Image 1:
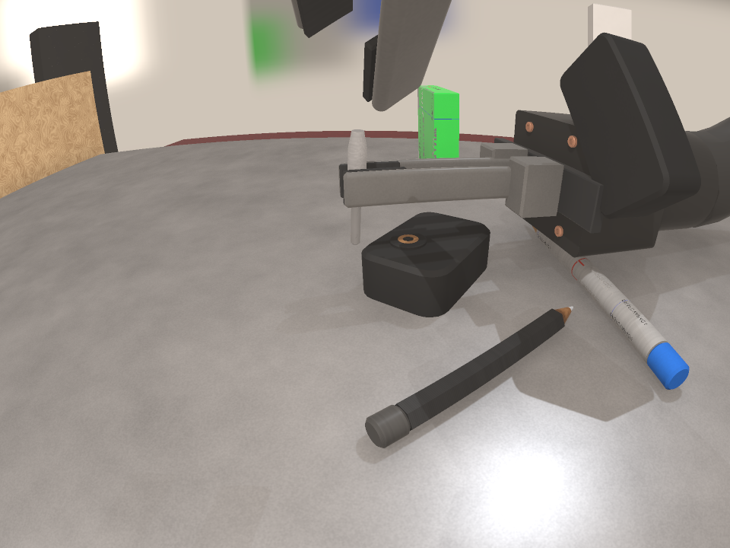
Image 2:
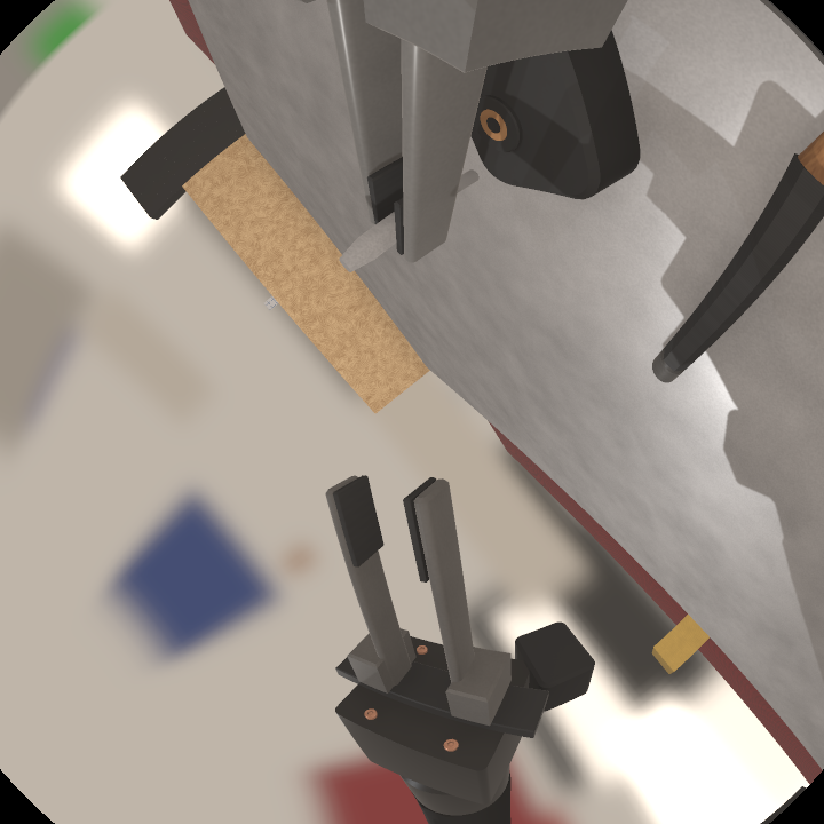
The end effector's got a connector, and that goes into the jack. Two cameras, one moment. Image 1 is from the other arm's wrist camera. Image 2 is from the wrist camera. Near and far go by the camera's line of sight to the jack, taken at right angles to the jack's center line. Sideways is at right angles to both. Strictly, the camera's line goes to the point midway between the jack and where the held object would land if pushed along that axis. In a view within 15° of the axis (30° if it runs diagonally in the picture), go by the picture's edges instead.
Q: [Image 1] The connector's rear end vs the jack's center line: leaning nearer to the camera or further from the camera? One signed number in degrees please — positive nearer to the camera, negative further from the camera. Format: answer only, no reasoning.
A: +3

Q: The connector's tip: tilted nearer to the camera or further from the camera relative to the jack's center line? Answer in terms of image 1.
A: further
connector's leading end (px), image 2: [475, 174]
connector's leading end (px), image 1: [355, 243]
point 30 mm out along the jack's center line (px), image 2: [391, 177]
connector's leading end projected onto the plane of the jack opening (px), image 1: [355, 243]
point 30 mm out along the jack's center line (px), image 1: [407, 170]
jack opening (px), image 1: [408, 238]
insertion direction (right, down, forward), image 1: [0.05, 0.88, 0.48]
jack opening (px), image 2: [493, 125]
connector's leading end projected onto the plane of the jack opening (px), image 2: [475, 174]
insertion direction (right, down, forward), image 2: [0.78, -0.62, -0.03]
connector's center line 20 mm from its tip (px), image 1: [356, 199]

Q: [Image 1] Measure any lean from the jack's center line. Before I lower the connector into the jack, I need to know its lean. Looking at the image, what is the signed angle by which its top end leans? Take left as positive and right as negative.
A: -5°

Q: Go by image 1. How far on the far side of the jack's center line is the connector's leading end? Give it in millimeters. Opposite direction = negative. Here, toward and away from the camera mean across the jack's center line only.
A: -3
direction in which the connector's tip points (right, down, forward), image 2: [0.74, -0.67, 0.04]
